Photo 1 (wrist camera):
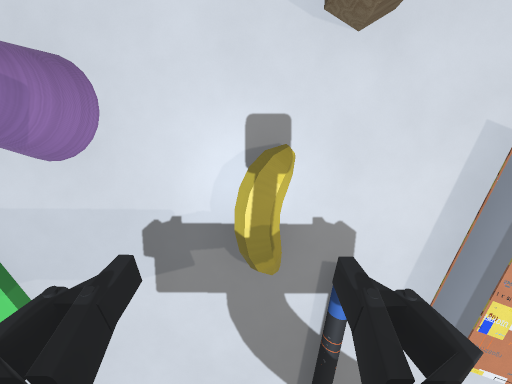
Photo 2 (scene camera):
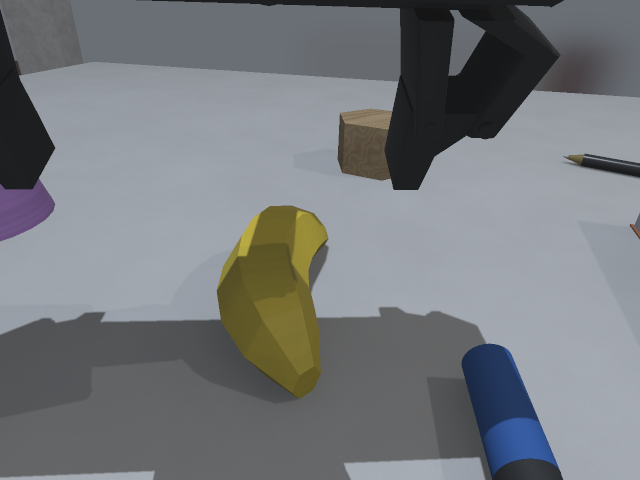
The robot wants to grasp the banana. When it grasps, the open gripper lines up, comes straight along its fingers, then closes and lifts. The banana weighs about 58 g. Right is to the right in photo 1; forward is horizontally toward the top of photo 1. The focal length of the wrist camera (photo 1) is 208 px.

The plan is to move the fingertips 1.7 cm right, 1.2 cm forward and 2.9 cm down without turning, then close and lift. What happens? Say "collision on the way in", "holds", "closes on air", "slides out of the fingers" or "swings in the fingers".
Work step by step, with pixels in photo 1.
Open fingertips: [187, 229] and [344, 230]
Their height above the table: 3.5 cm
Way in: clear.
Between the pads: nothing. They close 0.2 cm short of it.
Answer: closes on air

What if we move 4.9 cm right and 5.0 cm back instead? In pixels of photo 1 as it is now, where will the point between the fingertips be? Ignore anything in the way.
[326, 354]

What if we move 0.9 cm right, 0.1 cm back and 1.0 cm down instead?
[253, 262]

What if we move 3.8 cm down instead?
[241, 242]

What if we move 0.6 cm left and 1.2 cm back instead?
[225, 289]
